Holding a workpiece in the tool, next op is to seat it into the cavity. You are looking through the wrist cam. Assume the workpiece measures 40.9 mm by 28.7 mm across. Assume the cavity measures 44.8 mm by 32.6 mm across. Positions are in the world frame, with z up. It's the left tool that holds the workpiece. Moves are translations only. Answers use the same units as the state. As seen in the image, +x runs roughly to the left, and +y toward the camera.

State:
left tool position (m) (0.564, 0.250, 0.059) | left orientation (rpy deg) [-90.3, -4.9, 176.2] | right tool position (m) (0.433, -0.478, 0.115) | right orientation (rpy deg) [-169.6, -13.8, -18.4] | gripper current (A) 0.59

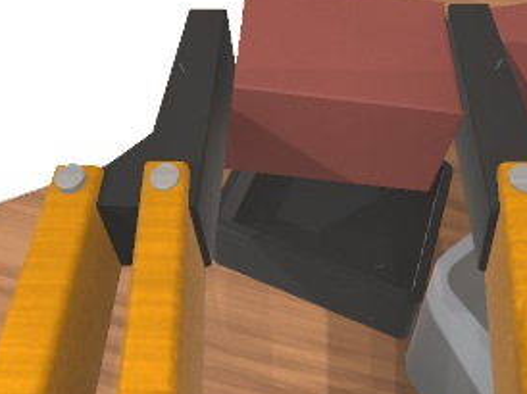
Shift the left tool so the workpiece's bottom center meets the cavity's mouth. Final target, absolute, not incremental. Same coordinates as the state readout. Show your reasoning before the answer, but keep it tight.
Now at (0.564, 0.250, 0.059)
Move by (-0.003, 0.001, -0.024)
x: 0.564 - 0.003 = 0.561
y: 0.250 + 0.001 = 0.251
z: 0.059 - 0.024 = 0.035
=> (0.561, 0.251, 0.035)
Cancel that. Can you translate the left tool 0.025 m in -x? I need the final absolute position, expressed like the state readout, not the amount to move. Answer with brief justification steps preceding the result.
Now at (0.564, 0.250, 0.059)
Move by (-0.025, 0.000, 0.000)
x: 0.564 - 0.025 = 0.539
y: 0.250 + 0.000 = 0.250
z: 0.059 + 0.000 = 0.059
=> (0.539, 0.250, 0.059)
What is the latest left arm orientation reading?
[-90.3, -4.9, 176.2]
